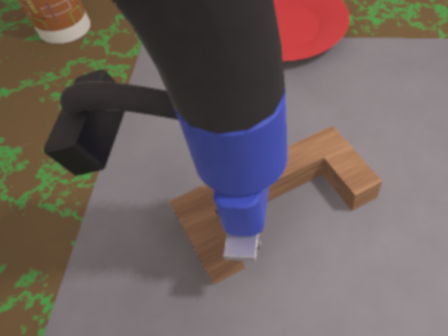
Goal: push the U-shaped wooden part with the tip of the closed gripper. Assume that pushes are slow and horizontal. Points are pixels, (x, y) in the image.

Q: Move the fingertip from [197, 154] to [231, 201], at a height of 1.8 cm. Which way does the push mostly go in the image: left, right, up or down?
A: down

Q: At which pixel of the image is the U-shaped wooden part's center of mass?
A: [272, 191]

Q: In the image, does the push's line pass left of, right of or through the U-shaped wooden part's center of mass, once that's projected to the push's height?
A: Left of it

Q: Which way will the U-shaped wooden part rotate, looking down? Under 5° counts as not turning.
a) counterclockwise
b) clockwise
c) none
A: a
